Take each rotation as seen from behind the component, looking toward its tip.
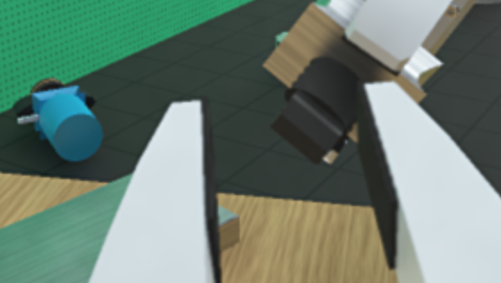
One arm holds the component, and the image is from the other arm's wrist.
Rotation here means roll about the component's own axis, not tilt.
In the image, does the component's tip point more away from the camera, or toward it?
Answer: Toward
